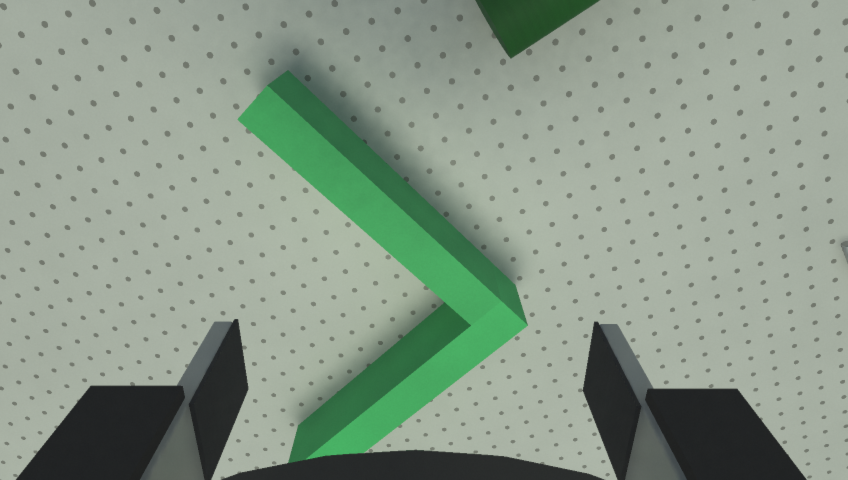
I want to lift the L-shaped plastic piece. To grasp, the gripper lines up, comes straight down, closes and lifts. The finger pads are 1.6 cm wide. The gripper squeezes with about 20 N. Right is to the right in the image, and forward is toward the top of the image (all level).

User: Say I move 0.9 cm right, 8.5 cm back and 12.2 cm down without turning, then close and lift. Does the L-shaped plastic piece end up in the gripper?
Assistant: Yes.

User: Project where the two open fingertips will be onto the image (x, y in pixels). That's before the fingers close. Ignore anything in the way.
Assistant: [365, 344] and [512, 345]
